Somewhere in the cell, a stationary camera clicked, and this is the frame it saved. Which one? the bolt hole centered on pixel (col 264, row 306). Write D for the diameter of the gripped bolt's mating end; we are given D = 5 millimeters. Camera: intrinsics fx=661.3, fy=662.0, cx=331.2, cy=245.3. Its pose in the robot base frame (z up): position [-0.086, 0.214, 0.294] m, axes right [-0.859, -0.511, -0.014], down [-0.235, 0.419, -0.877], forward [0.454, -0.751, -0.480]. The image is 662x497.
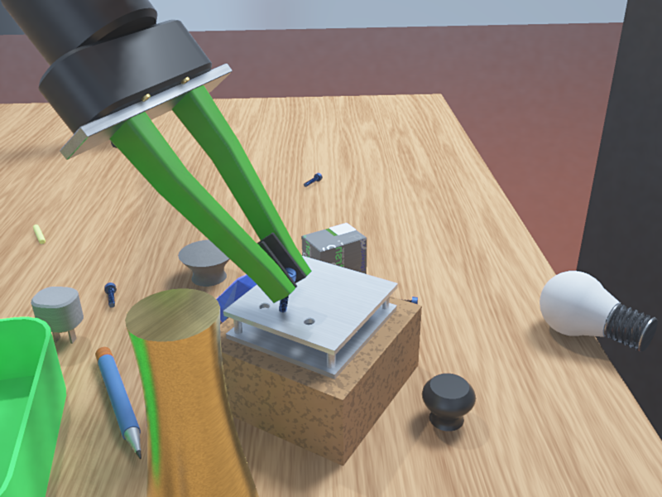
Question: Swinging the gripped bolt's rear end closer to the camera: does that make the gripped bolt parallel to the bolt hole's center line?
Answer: no
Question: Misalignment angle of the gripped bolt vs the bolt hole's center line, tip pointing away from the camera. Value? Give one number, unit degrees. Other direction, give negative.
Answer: +7
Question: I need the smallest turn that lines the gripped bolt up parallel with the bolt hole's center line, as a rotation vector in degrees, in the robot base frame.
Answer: [0, 11, 0]
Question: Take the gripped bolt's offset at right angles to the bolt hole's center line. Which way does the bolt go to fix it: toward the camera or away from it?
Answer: Away from the camera, 6.7 mm.
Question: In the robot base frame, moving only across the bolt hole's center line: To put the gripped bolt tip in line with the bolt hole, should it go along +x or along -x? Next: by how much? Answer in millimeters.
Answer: +x, 12.6 mm
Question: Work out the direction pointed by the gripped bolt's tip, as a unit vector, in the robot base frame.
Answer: [0.20, 0.00, -0.98]
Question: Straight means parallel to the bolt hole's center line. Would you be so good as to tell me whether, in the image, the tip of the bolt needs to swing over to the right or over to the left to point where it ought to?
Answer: It needs to swing 9° over to the right.
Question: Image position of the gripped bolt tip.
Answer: (282, 310)
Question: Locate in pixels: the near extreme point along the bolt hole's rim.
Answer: (264, 309)
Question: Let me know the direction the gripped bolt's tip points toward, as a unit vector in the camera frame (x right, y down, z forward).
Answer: [-0.15, 0.81, 0.56]
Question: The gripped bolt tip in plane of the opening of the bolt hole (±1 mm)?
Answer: yes
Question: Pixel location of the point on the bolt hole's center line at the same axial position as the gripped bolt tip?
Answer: (264, 305)
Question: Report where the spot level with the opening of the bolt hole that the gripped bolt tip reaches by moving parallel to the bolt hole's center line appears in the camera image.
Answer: (282, 310)
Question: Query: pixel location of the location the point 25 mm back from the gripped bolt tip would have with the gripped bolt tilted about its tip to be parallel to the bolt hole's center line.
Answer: (280, 274)
